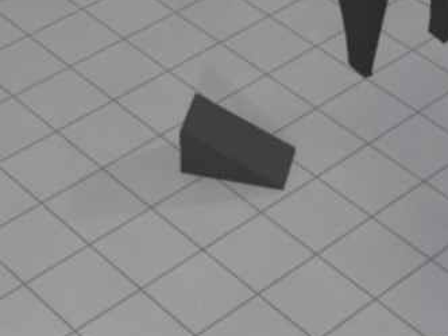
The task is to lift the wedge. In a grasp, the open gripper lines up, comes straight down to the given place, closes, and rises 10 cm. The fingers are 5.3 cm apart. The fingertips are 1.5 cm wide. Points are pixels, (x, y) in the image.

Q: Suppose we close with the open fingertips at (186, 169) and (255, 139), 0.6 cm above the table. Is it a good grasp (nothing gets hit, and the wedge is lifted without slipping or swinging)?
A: No.
